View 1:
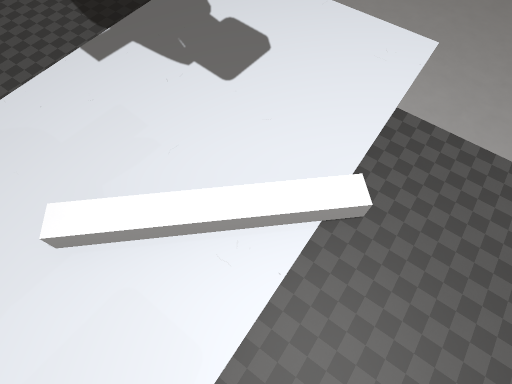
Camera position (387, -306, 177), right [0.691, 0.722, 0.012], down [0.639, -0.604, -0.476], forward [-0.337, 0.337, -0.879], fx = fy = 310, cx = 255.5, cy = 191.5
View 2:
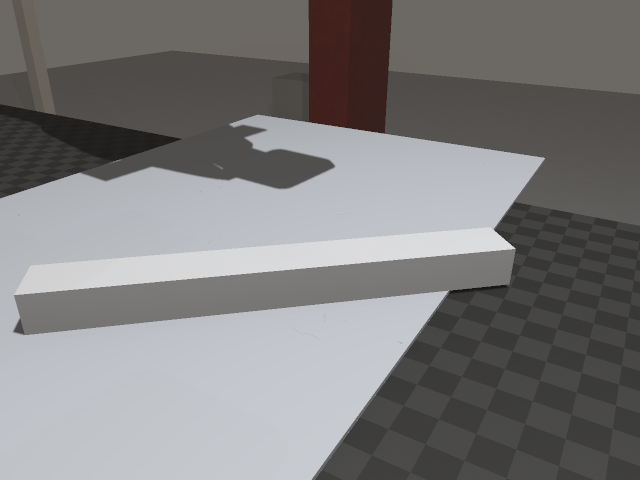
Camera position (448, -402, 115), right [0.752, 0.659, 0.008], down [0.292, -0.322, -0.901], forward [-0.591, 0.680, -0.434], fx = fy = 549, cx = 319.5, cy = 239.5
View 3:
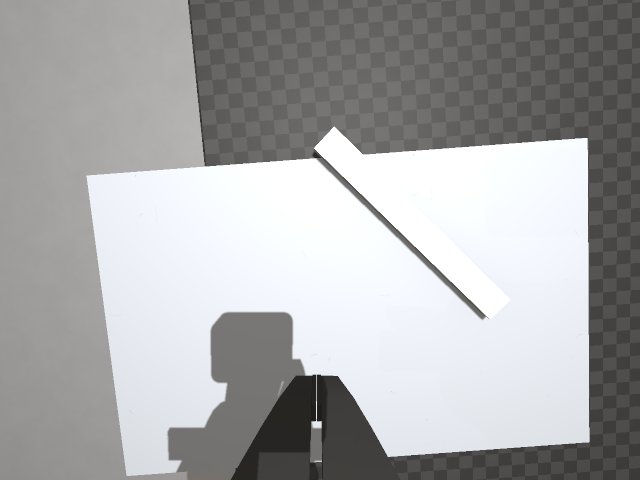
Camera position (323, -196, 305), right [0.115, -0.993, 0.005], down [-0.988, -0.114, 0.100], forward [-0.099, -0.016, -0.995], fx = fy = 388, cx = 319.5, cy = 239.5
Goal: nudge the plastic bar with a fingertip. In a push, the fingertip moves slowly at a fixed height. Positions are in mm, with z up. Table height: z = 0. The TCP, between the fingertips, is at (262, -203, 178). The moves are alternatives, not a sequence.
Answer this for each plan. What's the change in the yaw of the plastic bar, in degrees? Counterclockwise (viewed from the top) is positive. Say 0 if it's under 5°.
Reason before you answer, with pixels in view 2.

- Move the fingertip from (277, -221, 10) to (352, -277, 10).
Center of mass: (282, 275)
Path: (300, 212) to (347, 317)
Looking along the push, its line passes 17 mm left of the center of mass.
Pushing on the left turns it clockwise.
Answer: -32

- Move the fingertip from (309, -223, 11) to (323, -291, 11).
Center of mass: (282, 275)
Path: (348, 229) to (259, 300)
Looking along the push, its line passes 5 mm left of the center of mass.
Pushing on the left turns it clockwise.
Answer: -15

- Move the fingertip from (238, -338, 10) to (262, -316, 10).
Center of mass: (282, 275)
Path: (19, 271) to (103, 271)
Looking along the push, its line passes 1 mm right of the center of mass.
That leaves almost no lever to turn it.
Answer: 0

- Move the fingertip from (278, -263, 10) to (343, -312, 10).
Center of mass: (282, 275)
Path: (235, 240) to (253, 354)
Looking along the push, its line passes 16 mm right of the center of mass.
Pushing on the right turns it counterclockwise.
Answer: 39

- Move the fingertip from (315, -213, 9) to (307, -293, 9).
Center of mass: (282, 275)
Path: (372, 230) to (225, 290)
Looking along the push, its line passes 4 mm right of the center of mass.
That leaves almost no lever to turn it.
Answer: 0
